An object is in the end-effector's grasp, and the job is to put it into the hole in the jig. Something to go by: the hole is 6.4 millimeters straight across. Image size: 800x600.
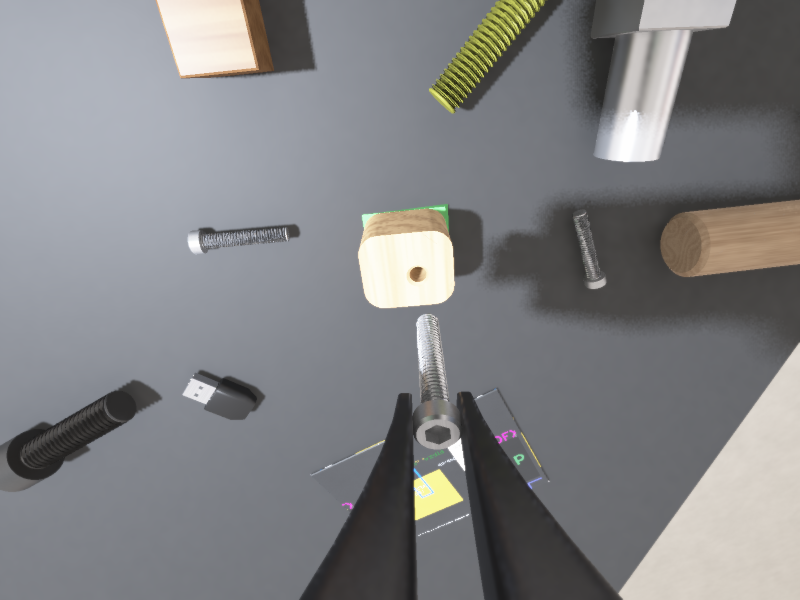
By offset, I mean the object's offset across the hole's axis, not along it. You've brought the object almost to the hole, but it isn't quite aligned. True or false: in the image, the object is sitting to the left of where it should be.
False

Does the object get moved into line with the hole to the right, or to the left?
left

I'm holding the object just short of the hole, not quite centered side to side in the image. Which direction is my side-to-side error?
Rightward.

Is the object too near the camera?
Yes
